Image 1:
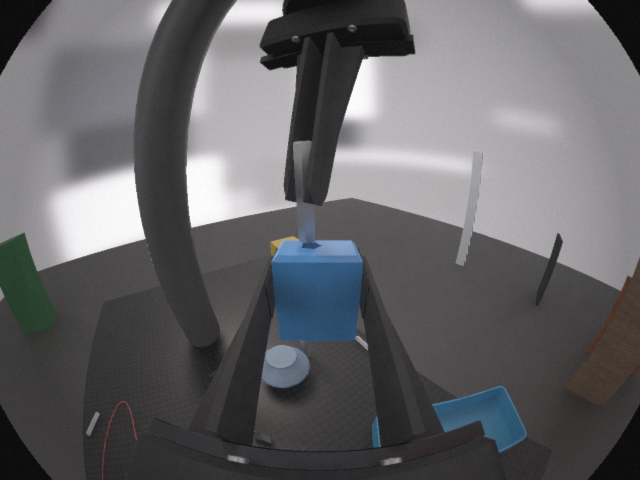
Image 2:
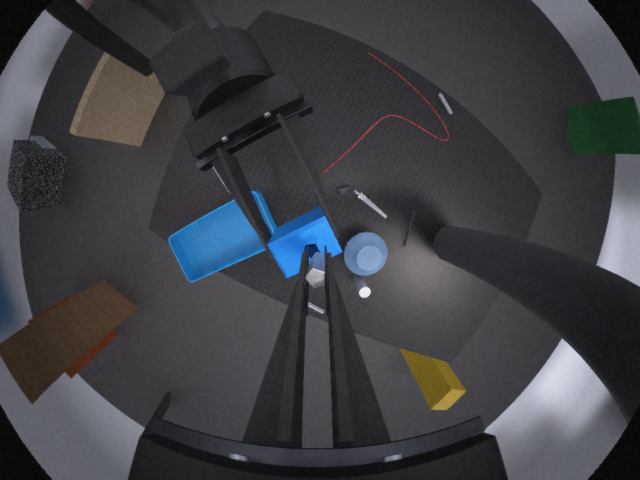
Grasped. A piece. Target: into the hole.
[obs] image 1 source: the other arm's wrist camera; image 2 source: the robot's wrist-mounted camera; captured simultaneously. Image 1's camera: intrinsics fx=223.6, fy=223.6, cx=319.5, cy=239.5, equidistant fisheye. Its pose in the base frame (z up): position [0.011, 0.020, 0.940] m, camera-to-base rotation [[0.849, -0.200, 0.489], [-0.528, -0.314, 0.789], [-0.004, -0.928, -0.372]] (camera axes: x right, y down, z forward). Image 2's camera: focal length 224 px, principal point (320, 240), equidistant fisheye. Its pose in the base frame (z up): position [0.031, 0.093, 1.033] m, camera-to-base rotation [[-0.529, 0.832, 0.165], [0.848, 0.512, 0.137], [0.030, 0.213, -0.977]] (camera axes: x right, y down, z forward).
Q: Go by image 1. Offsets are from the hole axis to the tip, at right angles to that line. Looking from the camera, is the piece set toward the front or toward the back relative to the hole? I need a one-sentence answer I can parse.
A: It is set toward the back.
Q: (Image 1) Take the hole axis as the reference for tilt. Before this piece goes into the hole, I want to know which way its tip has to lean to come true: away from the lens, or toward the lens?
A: Toward the lens
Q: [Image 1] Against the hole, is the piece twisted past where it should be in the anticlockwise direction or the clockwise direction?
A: clockwise
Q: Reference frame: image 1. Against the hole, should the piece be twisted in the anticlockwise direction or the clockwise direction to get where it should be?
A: anticlockwise
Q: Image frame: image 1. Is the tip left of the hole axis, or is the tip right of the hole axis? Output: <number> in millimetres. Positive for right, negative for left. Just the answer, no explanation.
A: -1.7
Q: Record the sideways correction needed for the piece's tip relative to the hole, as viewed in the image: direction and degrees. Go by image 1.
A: Left, 2°
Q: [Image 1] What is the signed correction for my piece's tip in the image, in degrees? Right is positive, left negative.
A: -2°
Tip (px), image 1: (307, 240)
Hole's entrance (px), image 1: (310, 245)
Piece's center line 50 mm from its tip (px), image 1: (303, 145)
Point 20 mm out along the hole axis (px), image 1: (310, 206)
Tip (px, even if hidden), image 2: (318, 258)
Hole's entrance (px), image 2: (311, 251)
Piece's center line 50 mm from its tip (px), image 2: (316, 277)
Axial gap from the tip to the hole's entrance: 0.9 mm
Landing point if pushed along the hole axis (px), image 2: (318, 257)
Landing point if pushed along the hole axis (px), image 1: (307, 241)
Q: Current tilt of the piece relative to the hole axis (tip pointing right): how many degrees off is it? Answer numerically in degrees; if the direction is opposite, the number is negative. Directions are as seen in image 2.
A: 3
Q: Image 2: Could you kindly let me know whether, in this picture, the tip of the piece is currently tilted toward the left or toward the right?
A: The tip is tilted toward the right.
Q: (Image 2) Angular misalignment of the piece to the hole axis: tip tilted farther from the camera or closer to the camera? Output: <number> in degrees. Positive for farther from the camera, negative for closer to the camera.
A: 12
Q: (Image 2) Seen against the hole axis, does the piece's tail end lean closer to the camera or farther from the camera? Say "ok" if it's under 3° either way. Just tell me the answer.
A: Closer
